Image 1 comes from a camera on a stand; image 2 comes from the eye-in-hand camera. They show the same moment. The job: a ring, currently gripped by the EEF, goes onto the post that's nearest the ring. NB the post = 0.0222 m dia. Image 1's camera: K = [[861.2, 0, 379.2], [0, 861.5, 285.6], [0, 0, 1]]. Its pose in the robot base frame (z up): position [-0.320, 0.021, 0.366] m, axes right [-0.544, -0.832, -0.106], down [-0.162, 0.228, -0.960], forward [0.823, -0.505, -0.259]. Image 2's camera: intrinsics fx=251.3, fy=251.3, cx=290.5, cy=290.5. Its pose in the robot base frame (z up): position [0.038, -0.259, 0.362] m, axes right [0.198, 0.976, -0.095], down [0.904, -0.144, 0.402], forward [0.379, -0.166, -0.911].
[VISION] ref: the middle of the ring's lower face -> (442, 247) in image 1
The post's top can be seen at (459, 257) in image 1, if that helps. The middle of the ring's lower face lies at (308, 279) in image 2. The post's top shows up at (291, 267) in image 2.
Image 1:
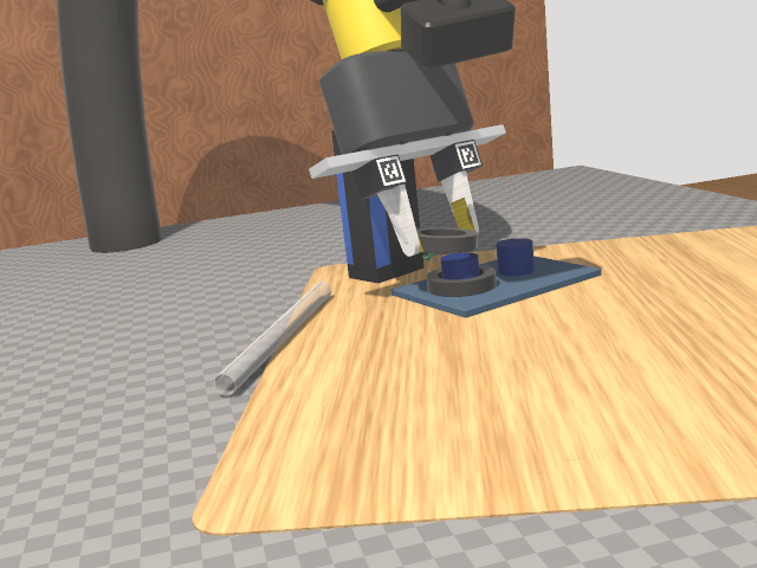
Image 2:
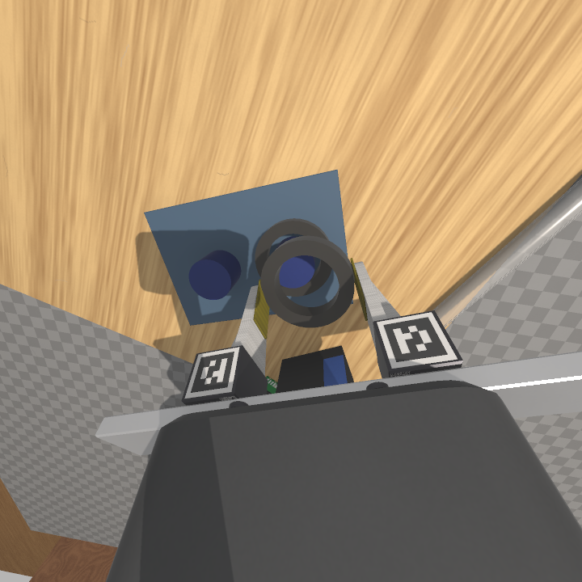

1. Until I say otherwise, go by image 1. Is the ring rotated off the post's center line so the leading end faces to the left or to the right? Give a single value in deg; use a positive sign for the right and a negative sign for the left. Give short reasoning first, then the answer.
Leading end at (442, 247)
10 mm back along its center line: (443, 230)
If it were straight, that would be at (441, 230)
The difference has a component of 1.8 px to the right
At about 1.72 px/mm, that's 1.8 / 1.72 = 1.0 mm
Its rear end leans asin(1.0 / 10) = 6° that way, so its leading end points to the left
Answer: -6
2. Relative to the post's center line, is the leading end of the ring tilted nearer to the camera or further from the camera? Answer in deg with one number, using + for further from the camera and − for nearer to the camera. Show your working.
If it were straight, the ring would be seen about 77° from end-on
It's seen about 81° from end-on
Its rear end leans 81 - 77 = 4° further from the camera, so its leading end points nearer to the camera
Answer: -4
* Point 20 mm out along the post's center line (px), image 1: (456, 223)
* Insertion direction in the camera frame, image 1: [0.11, 0.96, 0.26]
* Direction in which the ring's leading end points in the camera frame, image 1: [0.00, 0.98, 0.21]
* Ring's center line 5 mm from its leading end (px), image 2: (307, 284)
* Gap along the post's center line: 7.0 mm
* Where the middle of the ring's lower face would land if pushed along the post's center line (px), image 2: (309, 274)
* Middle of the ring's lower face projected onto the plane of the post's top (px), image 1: (443, 258)
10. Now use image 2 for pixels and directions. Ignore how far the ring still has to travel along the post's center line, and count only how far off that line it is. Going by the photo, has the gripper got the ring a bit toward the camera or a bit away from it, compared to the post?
A bit away from the camera, 2.2 mm.
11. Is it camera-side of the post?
No.
